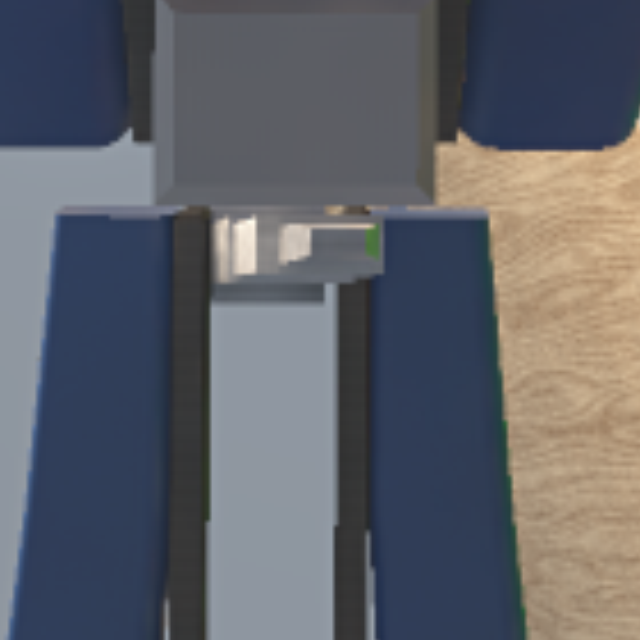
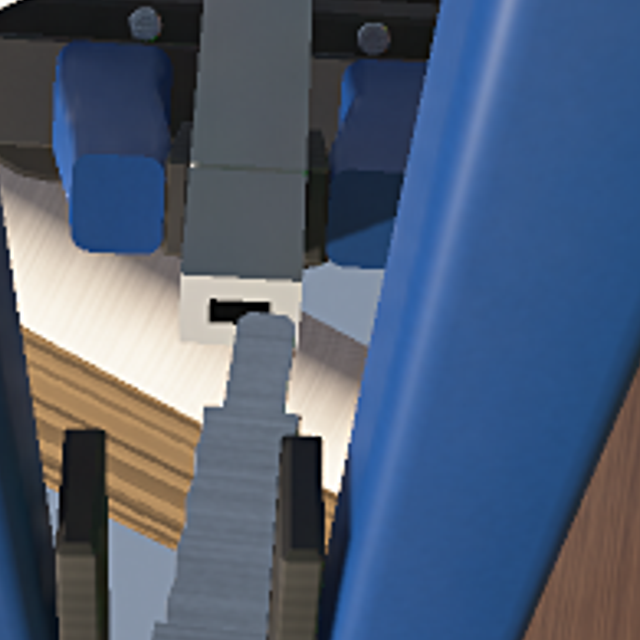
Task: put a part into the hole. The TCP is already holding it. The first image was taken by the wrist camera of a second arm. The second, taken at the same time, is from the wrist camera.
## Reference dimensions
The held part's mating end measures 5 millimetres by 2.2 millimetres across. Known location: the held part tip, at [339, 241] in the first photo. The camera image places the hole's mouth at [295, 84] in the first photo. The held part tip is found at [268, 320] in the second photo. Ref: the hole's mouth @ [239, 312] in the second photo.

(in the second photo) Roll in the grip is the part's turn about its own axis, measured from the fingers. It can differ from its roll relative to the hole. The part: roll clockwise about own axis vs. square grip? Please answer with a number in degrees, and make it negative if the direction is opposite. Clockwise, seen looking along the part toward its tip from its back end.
0

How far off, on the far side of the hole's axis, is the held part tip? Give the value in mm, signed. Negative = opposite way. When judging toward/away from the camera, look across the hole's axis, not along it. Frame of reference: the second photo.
-9

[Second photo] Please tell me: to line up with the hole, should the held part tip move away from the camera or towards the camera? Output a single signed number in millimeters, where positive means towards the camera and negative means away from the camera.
-9

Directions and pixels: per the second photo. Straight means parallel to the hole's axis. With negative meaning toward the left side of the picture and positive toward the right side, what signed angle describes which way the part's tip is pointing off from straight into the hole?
+4°

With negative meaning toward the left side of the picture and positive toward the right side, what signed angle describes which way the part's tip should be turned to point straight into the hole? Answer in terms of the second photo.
-4°

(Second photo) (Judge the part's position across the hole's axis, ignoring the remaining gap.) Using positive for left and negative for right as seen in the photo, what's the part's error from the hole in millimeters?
-3 mm

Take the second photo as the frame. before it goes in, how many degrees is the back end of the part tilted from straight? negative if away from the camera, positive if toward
+4°

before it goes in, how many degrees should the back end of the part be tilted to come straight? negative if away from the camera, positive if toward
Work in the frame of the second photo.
-4°
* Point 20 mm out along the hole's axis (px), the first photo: [295, 80]
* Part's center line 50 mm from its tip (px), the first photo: [281, 252]
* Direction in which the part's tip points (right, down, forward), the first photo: [0.12, -0.15, -0.98]
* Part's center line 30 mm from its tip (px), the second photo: [229, 559]
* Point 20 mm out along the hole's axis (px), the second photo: [230, 468]
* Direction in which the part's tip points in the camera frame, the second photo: [0.09, -0.72, 0.69]
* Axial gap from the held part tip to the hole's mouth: 11 mm
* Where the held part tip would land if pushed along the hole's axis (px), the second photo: [272, 237]
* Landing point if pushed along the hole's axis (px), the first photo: [341, 253]

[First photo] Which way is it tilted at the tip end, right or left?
right

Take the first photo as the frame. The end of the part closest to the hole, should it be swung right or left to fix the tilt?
It should be swung left.
